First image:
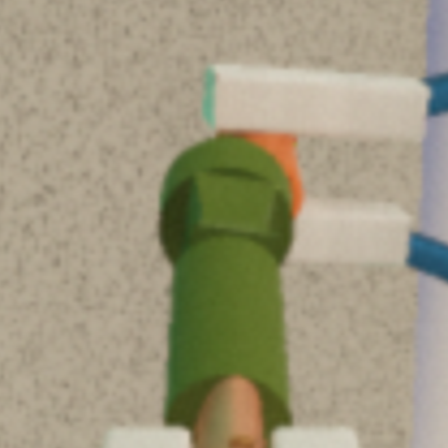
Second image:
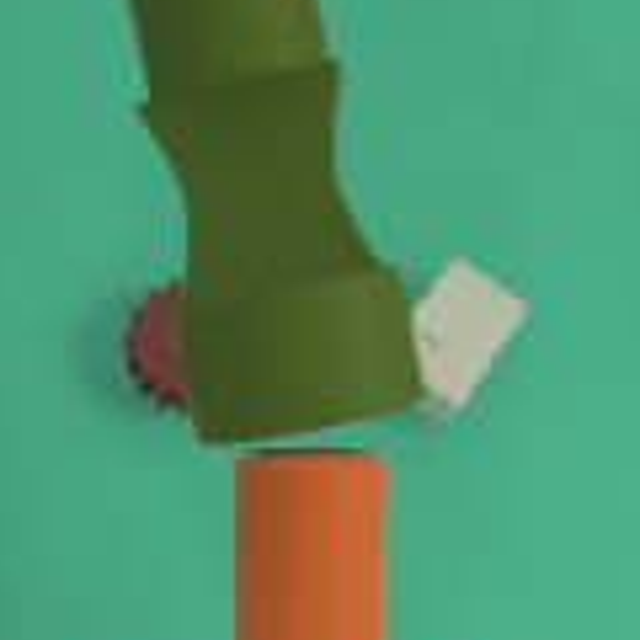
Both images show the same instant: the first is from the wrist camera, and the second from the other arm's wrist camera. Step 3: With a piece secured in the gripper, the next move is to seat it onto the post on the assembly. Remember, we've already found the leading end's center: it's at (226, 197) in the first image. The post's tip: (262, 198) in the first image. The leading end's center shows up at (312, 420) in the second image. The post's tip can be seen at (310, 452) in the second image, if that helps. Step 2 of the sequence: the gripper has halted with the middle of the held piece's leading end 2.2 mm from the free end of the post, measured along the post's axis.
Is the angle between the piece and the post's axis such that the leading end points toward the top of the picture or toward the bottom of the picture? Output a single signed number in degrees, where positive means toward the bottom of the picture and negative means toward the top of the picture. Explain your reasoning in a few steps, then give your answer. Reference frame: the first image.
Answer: Leading end at (226, 197)
50 mm back along its center line: (227, 376)
If it were straight, that would be at (225, 290)
The difference has a component of 89.2 px toward the bottom of the picture
At about 8.08 px/mm, that's 89.2 / 8.08 = 11.0 mm
Its rear end leans asin(11.0 / 50) = 13° that way, so its leading end points toward the top of the picture
Answer: -13
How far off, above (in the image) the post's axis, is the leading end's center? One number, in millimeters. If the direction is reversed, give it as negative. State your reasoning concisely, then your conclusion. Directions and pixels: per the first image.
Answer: Leading end at (226, 197), post at (262, 198)
Gap along the axis ≈ 2.2 mm
Pushed straight on, it lands at (226, 194)
Its miss has a component of 4.6 px toward the top of the picture
Scale that way ≈ 6.67 px/mm
Offset = 4.6 / 6.67 = 0.7 mm
Answer: 0.7
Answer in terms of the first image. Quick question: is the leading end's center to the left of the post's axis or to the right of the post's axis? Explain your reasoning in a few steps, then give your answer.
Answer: Leading end at (226, 197), post at (262, 198)
Gap along the axis ≈ 2.2 mm
Pushed straight on, it lands at (226, 194)
Its miss has a component of 36.7 px to the left
Scale that way ≈ 6.74 px/mm
Offset = 36.7 / 6.74 = 5.4 mm
Answer: left
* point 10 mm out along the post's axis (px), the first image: (264, 213)
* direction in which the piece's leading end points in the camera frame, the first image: [-0.02, -0.56, 0.83]
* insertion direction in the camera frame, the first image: [-0.01, -0.36, 0.93]
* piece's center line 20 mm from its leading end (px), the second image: (260, 177)
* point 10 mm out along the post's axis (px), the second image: (311, 325)
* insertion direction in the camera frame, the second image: [-0.01, 0.99, 0.17]
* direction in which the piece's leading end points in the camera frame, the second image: [0.21, 0.96, 0.19]
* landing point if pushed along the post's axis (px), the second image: (312, 447)
